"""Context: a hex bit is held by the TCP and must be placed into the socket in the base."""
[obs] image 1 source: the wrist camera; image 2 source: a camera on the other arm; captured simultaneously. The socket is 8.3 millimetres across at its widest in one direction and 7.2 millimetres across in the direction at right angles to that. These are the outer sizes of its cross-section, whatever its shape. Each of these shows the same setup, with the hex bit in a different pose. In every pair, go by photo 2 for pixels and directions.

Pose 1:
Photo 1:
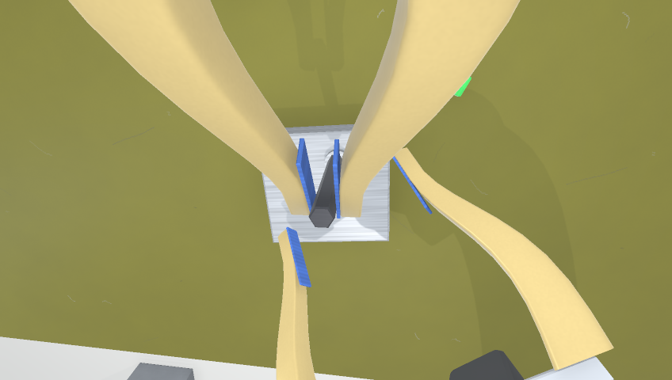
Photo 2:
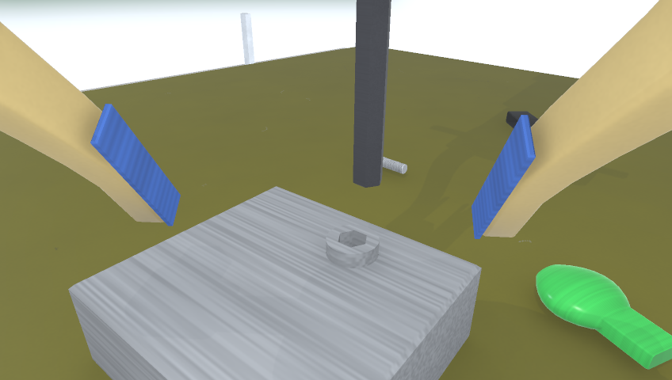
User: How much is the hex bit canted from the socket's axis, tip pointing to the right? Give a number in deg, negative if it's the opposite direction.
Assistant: 0.0

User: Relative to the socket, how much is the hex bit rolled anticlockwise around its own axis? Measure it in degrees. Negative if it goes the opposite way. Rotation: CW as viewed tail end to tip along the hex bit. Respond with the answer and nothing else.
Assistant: -4.2

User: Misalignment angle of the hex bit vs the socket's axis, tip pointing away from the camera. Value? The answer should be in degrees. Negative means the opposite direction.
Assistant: 0.0
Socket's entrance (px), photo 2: [352, 238]

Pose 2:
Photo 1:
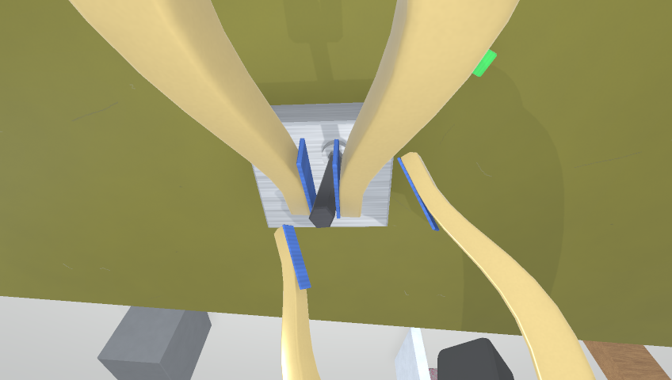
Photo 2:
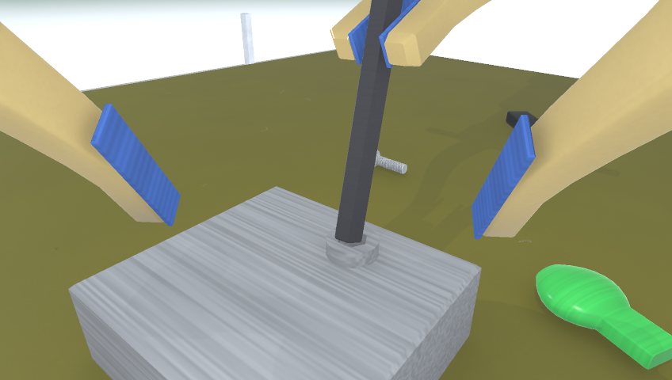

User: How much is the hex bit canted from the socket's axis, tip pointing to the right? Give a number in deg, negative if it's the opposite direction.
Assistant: -7.9

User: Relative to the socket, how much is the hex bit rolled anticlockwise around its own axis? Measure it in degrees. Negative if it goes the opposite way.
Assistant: 5.6

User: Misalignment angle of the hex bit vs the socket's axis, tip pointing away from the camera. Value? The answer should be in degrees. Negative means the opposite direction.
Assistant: -13.4
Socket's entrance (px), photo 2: [352, 238]

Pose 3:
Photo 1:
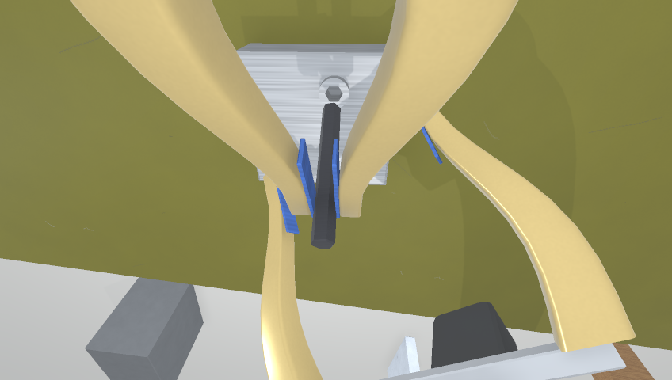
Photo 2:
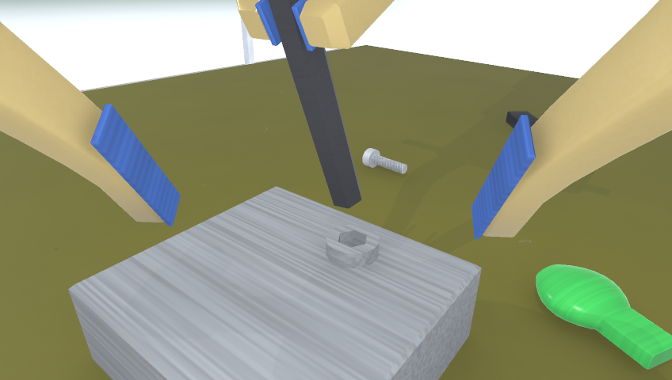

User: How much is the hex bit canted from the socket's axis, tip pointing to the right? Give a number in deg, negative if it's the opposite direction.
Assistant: 11.4

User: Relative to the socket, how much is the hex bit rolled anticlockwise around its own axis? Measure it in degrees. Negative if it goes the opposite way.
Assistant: 10.3

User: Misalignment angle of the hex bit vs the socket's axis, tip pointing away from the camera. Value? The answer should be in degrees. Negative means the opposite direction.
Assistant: 18.6
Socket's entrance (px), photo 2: [352, 238]
